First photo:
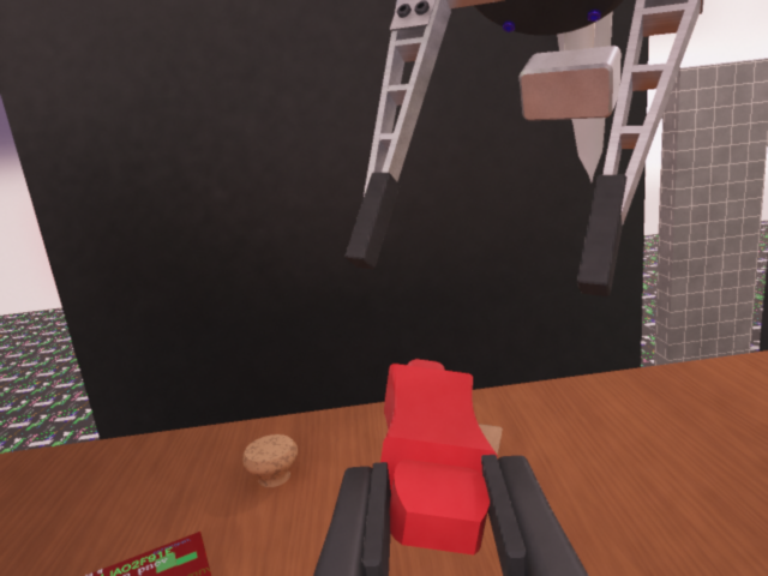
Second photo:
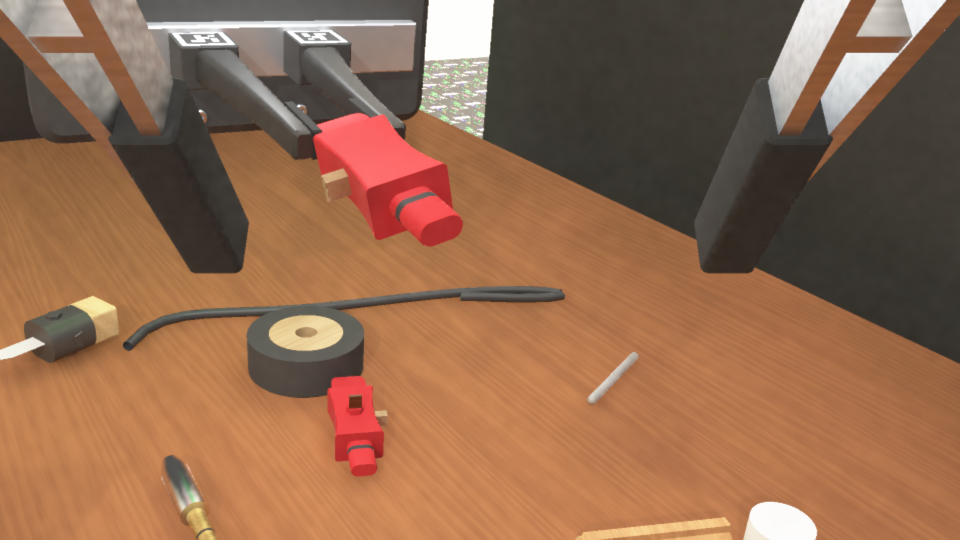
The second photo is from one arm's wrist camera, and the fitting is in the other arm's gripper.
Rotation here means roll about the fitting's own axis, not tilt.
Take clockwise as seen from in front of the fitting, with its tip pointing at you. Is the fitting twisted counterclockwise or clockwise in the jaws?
Counterclockwise
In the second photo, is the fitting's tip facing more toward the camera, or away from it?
Toward
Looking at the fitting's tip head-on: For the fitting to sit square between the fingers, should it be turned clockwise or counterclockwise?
Clockwise
